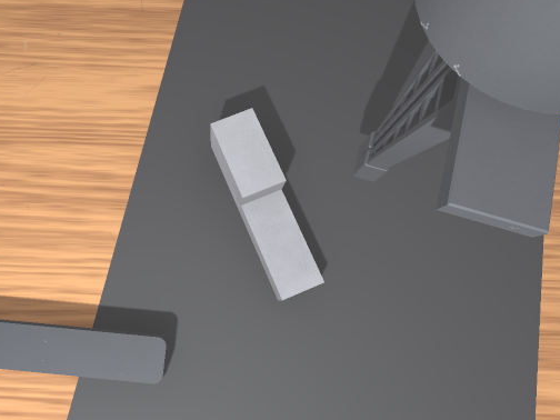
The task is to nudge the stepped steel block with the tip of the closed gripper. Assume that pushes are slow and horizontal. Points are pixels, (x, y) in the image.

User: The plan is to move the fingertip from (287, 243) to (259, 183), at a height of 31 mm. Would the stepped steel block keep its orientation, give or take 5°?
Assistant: Yes
